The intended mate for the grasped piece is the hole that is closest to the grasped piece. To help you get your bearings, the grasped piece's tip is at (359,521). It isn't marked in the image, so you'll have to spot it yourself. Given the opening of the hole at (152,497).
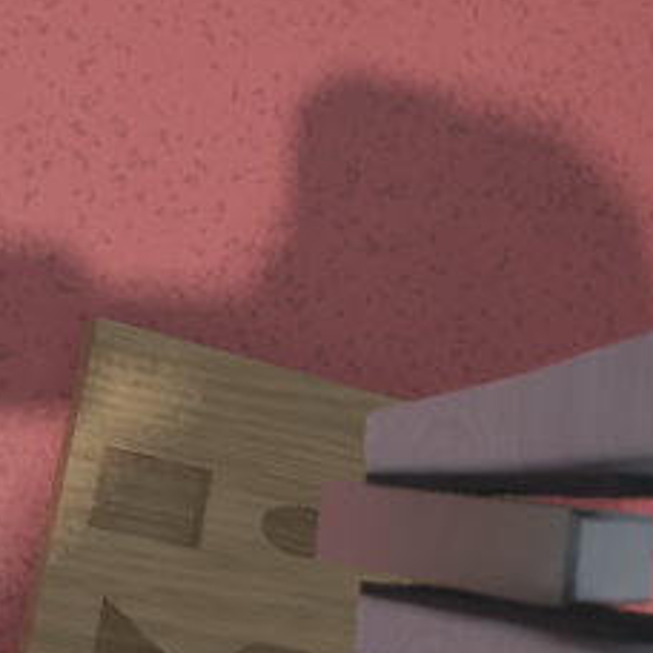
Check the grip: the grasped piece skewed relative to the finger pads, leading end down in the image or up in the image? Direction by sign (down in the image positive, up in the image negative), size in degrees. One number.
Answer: -4
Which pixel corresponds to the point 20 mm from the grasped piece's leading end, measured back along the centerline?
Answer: (496,542)
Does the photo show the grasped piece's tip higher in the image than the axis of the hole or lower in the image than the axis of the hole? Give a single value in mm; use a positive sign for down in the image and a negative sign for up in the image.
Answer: 1.5
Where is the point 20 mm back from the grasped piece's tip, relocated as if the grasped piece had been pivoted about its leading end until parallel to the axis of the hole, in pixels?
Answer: (455,528)
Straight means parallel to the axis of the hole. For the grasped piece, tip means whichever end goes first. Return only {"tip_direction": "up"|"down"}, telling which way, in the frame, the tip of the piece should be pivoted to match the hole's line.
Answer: {"tip_direction": "down"}
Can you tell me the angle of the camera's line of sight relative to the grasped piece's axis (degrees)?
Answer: 51°
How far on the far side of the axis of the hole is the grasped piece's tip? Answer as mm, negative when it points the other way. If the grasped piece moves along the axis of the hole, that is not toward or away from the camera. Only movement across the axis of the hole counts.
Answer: -3.9
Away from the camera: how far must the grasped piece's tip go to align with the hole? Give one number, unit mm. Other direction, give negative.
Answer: 3.9
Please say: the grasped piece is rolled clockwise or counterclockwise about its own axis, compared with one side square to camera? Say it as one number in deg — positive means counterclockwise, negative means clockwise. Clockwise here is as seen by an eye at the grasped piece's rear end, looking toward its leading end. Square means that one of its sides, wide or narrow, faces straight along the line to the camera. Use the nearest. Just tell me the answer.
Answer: 4
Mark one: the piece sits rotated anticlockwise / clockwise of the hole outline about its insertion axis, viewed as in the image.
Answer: anticlockwise
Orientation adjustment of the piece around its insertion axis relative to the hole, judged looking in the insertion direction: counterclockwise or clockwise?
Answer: clockwise
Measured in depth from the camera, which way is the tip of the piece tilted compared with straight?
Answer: Toward the camera
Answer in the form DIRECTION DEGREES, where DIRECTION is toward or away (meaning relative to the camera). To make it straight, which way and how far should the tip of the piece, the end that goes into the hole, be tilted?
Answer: away 19
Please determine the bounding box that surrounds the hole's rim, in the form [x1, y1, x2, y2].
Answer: [87, 444, 213, 549]
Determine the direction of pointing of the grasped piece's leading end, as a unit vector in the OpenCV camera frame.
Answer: [-0.61, -0.03, 0.79]
